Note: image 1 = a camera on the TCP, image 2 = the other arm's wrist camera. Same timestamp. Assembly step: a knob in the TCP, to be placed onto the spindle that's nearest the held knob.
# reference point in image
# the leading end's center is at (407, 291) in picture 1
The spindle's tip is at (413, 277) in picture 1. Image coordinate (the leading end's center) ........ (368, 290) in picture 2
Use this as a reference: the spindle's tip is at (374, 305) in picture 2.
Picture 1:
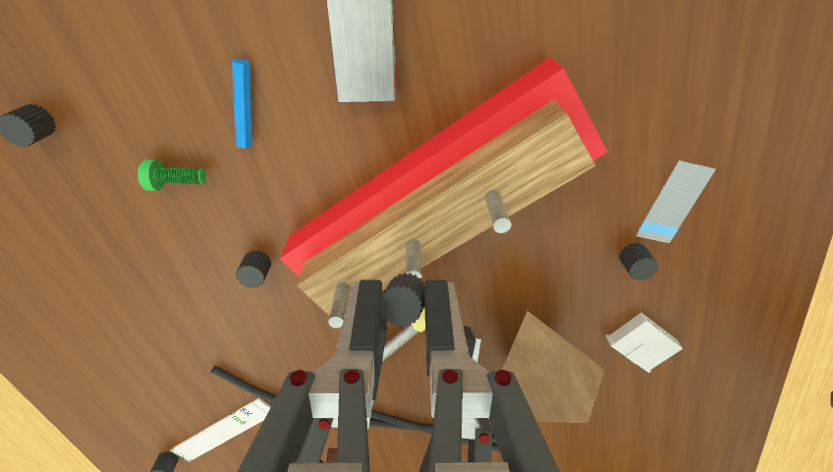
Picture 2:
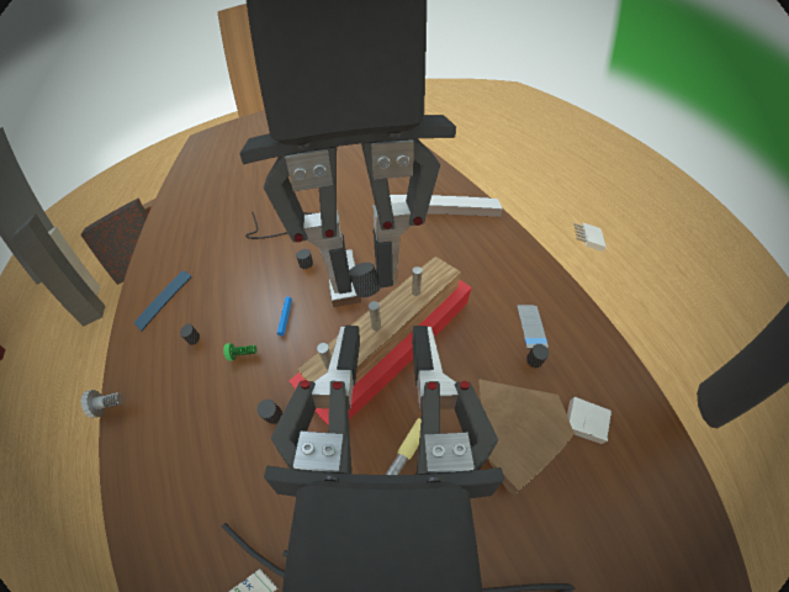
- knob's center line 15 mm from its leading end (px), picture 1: (400, 306)
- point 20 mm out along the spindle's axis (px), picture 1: (413, 309)
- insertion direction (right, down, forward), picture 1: [-0.01, -0.53, 0.84]
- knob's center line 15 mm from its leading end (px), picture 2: (361, 269)
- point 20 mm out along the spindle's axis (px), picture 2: (371, 284)
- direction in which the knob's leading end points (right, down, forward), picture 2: [0.22, 0.81, 0.54]
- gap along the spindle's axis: 13 mm
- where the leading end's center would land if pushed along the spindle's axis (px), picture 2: (369, 303)
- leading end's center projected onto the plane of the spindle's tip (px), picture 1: (407, 272)
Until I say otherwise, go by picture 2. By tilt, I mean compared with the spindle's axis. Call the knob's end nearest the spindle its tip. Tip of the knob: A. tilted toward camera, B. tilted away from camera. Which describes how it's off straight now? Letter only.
A
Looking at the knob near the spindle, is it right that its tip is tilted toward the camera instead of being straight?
Yes
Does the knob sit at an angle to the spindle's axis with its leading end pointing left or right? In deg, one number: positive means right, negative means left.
10
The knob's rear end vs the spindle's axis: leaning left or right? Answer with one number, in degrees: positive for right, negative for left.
-10
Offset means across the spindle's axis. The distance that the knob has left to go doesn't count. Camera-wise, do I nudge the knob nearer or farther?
nearer
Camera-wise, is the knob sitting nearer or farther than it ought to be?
farther
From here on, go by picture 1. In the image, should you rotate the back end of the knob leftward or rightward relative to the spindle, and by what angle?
Rightward, 9°
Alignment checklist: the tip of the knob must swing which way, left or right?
left
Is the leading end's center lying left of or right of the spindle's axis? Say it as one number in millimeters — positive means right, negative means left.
-2
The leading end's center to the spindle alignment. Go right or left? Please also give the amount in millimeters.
right, 2 mm
